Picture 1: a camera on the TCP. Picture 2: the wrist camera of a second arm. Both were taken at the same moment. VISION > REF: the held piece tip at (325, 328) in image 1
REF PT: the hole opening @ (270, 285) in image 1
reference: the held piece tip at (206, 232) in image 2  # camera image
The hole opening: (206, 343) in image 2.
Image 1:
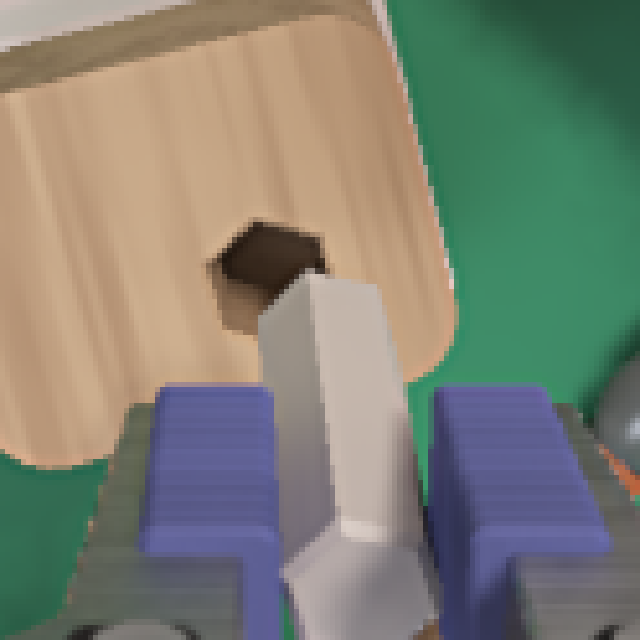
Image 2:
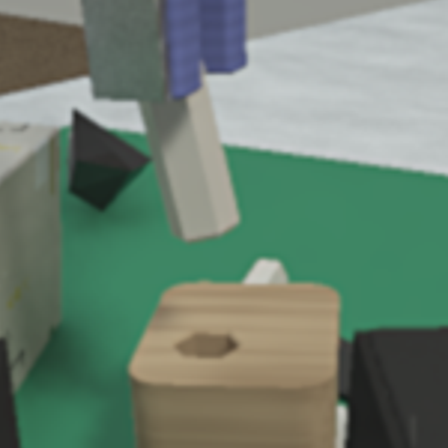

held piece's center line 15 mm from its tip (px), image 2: (184, 142)
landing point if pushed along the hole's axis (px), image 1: (316, 255)
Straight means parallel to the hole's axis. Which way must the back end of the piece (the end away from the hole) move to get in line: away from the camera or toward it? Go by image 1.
Toward it
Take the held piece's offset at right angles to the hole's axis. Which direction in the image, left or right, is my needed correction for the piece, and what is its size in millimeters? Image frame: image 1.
Left, 4.3 mm
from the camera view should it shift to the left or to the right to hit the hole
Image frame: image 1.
to the left
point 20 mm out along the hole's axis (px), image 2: (201, 235)
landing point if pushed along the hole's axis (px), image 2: (212, 355)
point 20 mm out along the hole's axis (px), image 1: (274, 353)
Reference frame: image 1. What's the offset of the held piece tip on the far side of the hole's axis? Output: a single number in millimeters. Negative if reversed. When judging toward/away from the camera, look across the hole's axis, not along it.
-2.4
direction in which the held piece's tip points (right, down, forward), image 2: [0.24, 0.90, 0.36]
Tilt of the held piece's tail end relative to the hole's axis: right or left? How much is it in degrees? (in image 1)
1 degree right
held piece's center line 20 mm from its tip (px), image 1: (344, 461)
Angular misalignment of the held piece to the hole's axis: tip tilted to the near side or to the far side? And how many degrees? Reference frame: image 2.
3 degrees to the near side
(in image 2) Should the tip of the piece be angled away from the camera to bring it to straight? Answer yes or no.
yes
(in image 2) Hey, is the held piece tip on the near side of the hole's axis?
yes
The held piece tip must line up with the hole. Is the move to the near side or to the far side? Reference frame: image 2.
far side
